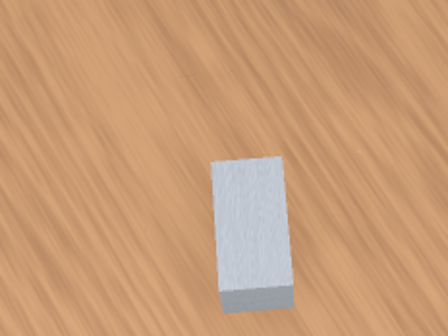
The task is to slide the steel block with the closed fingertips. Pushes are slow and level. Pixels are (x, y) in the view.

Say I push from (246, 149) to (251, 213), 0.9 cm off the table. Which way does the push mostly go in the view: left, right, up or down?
down

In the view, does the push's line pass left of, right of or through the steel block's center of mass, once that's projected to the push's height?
Through it

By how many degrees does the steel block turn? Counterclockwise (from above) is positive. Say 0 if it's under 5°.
0
